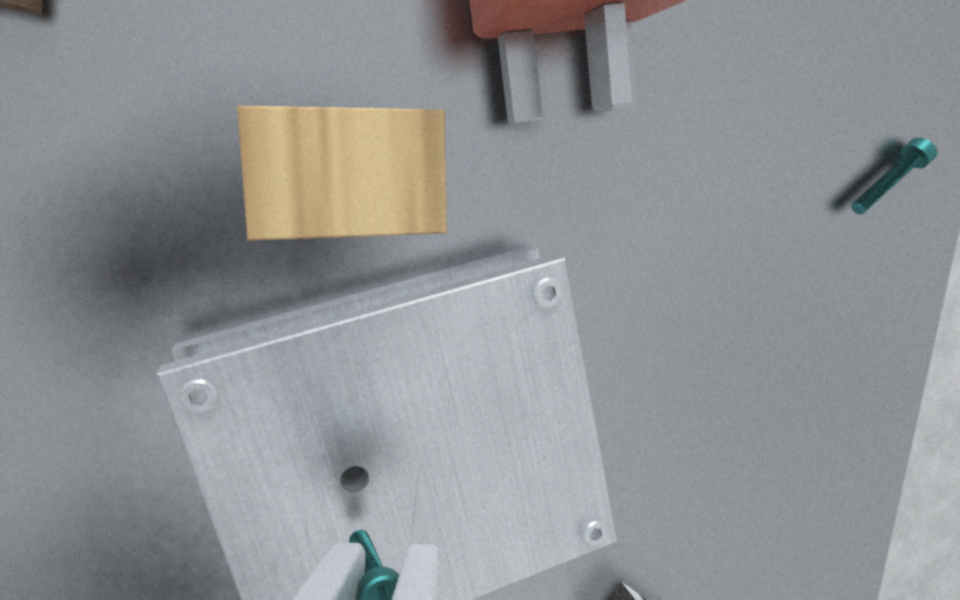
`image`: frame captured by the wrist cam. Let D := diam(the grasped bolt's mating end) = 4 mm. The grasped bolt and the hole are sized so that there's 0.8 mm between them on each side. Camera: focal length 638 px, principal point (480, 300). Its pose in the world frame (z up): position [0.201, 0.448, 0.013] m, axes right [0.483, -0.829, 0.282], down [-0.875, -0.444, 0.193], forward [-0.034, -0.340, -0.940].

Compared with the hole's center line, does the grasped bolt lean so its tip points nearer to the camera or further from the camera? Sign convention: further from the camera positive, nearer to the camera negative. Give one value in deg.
9

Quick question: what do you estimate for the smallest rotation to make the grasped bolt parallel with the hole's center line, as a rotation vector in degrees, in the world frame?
[2, -10, 0]

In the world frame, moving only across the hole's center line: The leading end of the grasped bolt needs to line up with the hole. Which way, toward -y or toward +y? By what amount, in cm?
+y, 0.48 cm

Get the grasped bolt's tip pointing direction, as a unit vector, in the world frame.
[-0.17, -0.04, -0.98]

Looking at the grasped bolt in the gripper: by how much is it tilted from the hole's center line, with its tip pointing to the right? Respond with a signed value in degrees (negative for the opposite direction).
-4

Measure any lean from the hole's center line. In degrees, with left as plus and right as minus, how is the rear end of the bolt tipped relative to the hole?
-4°

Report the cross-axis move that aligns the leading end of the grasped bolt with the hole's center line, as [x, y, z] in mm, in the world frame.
[8.5, 4.8, 0.0]

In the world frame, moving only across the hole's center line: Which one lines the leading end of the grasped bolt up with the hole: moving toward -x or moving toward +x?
+x

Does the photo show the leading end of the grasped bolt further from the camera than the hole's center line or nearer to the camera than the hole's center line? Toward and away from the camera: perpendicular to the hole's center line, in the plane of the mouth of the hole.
Further

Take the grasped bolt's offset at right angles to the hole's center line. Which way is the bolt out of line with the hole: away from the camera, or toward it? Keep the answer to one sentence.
It is out of line away from the camera.
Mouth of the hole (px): (354, 479)
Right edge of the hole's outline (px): (368, 475)
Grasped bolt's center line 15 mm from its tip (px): (372, 573)
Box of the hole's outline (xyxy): [340, 466, 369, 492]
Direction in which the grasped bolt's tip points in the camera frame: [-0.33, -0.02, 0.94]
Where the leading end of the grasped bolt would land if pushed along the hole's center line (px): (356, 525)
